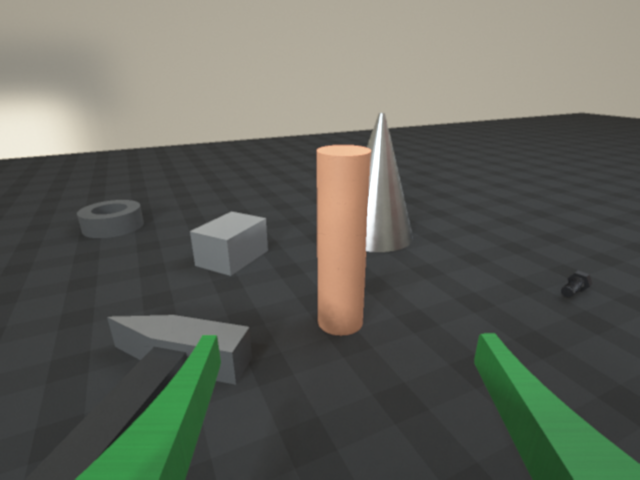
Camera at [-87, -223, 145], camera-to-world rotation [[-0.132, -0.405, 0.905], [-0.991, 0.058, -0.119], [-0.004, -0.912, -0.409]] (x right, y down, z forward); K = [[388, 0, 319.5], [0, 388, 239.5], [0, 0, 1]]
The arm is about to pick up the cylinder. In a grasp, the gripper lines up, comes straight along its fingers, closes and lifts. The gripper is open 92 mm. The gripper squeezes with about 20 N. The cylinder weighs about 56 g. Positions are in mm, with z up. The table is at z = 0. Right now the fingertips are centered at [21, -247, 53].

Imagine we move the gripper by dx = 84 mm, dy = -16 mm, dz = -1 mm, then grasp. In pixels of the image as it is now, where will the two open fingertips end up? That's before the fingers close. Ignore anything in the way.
[263, 249] and [427, 248]

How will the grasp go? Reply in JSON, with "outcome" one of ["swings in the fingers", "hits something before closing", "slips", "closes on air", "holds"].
{"outcome": "holds"}
